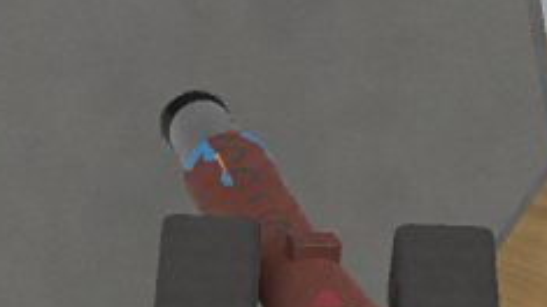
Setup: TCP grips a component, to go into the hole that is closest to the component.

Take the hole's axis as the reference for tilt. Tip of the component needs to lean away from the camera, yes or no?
Yes

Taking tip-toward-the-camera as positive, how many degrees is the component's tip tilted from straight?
4 degrees

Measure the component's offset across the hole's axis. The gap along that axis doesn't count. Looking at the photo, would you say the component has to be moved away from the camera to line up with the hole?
Yes

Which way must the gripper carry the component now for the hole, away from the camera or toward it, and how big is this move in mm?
Away from the camera, 2.1 mm.

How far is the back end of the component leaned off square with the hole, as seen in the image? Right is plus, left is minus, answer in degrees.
10°

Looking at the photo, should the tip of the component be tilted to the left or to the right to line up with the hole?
To the right.
